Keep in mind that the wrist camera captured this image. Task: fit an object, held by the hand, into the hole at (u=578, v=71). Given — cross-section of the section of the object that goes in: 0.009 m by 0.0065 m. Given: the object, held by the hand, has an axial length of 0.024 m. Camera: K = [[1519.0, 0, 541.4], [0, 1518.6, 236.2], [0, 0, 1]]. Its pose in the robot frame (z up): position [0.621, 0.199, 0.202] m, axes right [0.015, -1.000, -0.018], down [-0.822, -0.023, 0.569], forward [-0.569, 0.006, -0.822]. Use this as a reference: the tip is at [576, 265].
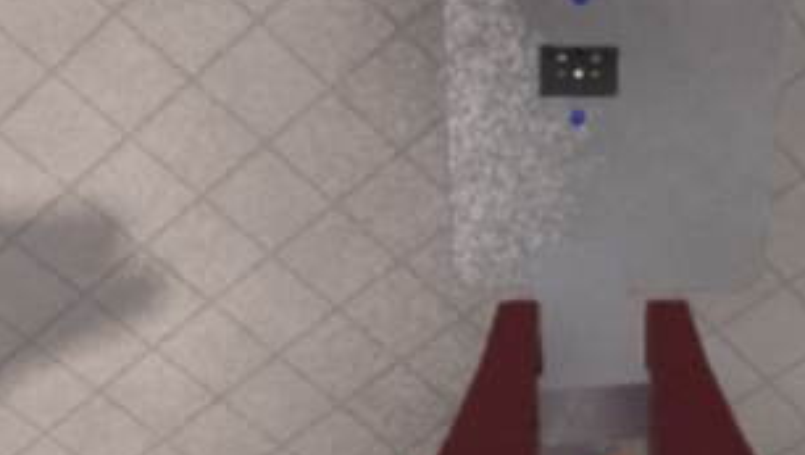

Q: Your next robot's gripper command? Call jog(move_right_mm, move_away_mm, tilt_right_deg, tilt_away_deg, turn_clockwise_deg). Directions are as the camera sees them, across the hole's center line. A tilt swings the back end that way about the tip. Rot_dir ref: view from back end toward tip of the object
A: jog(0.3, -8.8, -4, 0, 3)
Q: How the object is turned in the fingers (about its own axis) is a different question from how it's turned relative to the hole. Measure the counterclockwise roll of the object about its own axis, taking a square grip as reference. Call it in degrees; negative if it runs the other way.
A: 1
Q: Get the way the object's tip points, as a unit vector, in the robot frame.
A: [0.00, 0.07, -1.00]
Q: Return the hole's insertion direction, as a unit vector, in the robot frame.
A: [0.00, 0.00, -1.00]
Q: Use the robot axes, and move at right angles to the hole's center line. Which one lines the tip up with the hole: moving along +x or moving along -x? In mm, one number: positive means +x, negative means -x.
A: 8.8
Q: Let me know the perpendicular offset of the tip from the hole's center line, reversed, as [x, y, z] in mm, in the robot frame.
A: [8.8, 0.0, 0.0]
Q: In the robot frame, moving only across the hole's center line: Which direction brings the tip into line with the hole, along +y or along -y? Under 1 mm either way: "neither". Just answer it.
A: neither
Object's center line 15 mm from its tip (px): [587, 354]
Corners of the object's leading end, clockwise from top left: [533, 244], [617, 238], [618, 287], [536, 292]
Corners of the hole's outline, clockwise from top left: [539, 45], [619, 46], [617, 97], [538, 96]
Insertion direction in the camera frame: [0.02, -0.57, 0.82]
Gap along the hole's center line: 27.4 mm
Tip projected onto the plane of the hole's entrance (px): [576, 135]
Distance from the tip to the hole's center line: 8.8 mm
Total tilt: 4°
